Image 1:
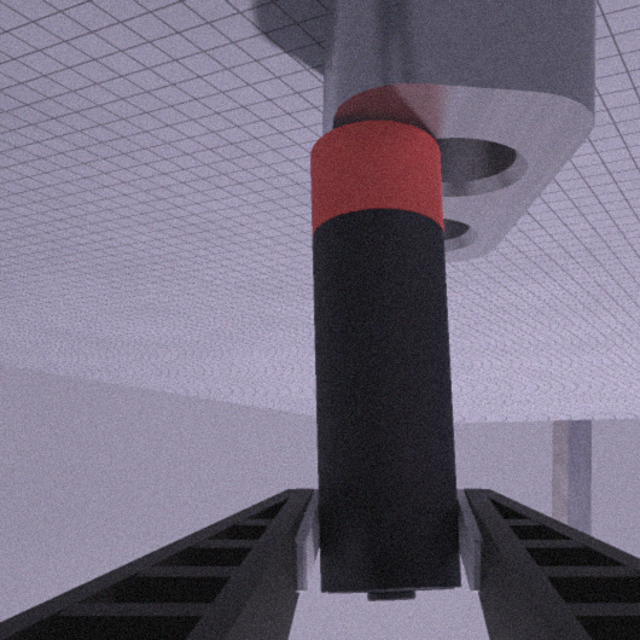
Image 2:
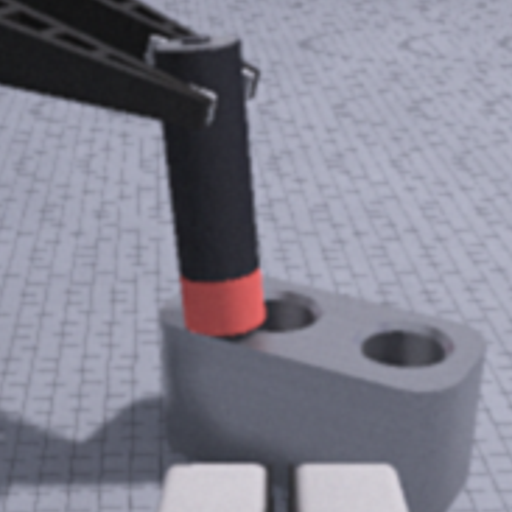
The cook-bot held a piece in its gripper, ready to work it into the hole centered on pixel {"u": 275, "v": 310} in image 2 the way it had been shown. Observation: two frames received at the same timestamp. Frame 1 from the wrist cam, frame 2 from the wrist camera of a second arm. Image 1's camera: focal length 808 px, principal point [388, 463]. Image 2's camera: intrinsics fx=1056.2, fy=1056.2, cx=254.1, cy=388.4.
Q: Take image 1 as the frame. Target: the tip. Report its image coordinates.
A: [375, 155]
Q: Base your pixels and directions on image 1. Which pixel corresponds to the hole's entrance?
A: [453, 169]
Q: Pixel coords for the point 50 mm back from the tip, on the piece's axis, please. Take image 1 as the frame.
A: [386, 459]
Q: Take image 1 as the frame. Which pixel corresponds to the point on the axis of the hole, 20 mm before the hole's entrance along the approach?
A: [451, 284]
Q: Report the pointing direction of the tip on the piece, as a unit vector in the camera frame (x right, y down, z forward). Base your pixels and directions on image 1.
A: [-0.04, -0.99, 0.15]
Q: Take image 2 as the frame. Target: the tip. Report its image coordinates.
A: [224, 320]
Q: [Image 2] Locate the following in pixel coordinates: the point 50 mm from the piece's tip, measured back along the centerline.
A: [205, 128]
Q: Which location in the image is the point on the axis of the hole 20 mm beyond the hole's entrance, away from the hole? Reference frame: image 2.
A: [276, 241]
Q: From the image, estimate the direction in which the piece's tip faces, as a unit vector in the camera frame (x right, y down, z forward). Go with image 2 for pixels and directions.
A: [0.08, 0.90, 0.43]
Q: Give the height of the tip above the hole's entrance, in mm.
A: 1.4 mm
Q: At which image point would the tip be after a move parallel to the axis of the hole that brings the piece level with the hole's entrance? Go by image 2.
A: [224, 325]
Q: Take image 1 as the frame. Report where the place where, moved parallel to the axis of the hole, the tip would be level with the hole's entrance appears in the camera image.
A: [375, 146]
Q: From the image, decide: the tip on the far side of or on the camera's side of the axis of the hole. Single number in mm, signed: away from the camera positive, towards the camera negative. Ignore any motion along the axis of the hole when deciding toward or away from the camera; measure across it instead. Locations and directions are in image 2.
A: -8.9
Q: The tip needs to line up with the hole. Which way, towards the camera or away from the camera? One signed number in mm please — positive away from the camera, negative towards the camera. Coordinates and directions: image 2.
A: 8.9
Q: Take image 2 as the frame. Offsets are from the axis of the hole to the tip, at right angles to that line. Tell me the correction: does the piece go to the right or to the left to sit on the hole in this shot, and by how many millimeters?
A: To the right, 13.4 millimeters
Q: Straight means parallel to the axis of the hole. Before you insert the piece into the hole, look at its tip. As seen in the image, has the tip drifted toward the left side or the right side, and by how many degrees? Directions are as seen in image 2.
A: The right side, 5 degrees
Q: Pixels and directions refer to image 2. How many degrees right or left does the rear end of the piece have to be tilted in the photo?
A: 5° right.
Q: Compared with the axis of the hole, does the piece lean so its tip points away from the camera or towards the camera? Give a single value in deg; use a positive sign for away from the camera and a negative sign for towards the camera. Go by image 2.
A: -5
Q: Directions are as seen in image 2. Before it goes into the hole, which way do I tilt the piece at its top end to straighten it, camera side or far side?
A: Camera side
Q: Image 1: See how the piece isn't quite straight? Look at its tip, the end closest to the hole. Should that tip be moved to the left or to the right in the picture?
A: Right
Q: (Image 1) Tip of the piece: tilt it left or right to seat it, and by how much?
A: Right by 3°
